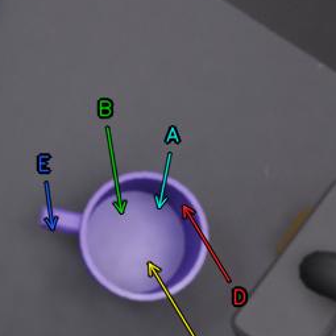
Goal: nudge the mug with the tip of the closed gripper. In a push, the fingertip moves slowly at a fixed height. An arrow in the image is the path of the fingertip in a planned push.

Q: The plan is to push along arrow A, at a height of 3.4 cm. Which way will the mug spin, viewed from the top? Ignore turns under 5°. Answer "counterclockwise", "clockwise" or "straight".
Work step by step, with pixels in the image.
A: The push goes from (169, 153) to (159, 207).
In the image, it goes mostly down.
The center of mass is at (129, 237).
The push's line passes right of the center of mass.
Pushing down, right of the center of mass, turns it clockwise.
Answer: clockwise
